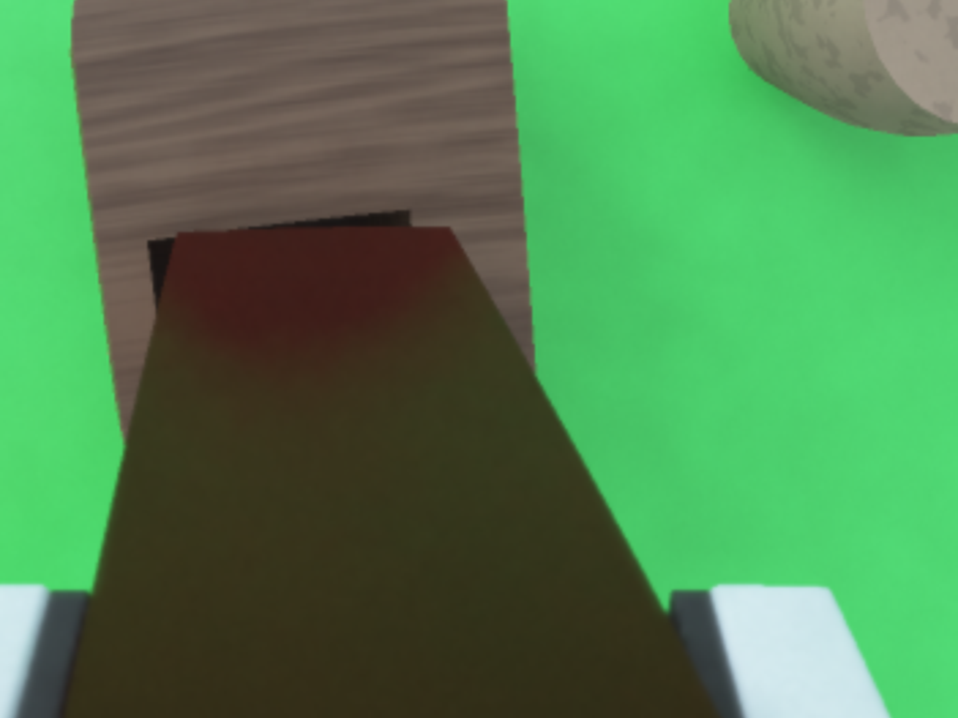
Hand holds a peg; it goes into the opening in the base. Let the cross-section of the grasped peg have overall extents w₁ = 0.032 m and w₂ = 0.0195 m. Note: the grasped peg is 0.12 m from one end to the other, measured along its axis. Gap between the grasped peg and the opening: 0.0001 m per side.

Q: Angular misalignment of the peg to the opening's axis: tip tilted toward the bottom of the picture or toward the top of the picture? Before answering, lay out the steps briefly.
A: Tip at (314, 304)
50 mm back along its center line: (333, 442)
If it were straight, that would be at (403, 360)
The difference has a component of 81.8 px toward the bottom of the picture
At about 10.97 px/mm, that's 81.8 / 10.97 = 7.5 mm
Its rear end leans asin(7.5 / 50) = 9° that way, so its tip points toward the top of the picture
=> Up

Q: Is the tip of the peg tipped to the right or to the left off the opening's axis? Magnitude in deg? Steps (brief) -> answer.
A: Tip at (314, 304)
50 mm back along its center line: (333, 442)
If it were straight, that would be at (403, 360)
The difference has a component of 68.6 px to the left
At about 11.04 px/mm, that's 68.6 / 11.04 = 6.2 mm
Its rear end leans asin(6.2 / 50) = 7° that way, so its tip points to the right
=> 7° right

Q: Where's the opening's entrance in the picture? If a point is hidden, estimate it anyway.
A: (288, 302)

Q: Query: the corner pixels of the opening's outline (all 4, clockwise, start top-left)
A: (146, 240), (410, 209), (424, 365), (167, 399)

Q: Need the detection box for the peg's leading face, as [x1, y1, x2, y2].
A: [187, 233, 438, 375]

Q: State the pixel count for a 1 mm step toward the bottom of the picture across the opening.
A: 8.1

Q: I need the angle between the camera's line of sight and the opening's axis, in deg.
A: 10

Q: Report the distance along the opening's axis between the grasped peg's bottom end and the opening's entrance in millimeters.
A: Can't tell exactly when looking along the axis: probably 0 to 19 mm. A side view would settle it.

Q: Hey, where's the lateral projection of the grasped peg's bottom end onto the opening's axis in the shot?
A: (292, 305)

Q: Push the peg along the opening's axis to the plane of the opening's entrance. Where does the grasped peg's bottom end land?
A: (310, 301)
